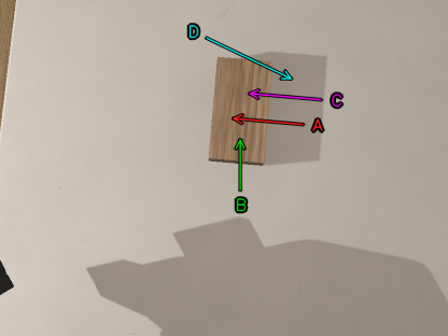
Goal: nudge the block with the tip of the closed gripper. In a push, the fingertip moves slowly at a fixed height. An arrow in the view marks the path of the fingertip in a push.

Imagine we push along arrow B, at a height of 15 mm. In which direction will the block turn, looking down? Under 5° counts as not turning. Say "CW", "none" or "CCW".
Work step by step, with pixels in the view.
The push goes from (240, 190) to (240, 140).
In the view, it goes mostly up.
The center of mass is at (240, 111).
The push's line passes through the center of mass.
Pushing up, through the center of mass, slides it with almost no turn.
Answer: none
